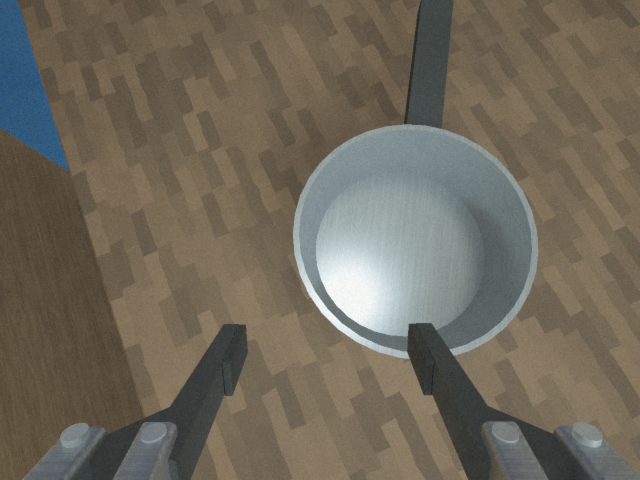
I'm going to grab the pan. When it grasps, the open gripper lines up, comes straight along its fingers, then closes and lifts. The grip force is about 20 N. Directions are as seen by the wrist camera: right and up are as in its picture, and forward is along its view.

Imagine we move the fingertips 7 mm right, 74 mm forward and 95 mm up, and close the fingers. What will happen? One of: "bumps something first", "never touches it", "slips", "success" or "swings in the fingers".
never touches it

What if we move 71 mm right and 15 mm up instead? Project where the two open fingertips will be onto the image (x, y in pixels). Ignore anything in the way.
(469, 290) and (631, 289)

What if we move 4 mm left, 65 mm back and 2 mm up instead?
(132, 443) and (492, 443)

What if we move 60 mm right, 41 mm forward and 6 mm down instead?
(406, 327) and (525, 326)

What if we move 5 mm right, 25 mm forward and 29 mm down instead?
(272, 397) and (404, 397)

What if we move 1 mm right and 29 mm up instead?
(249, 247) and (409, 246)

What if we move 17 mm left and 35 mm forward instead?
(222, 315) and (345, 315)

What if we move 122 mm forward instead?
(284, 288) and (362, 287)

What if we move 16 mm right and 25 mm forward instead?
(301, 321) and (434, 320)
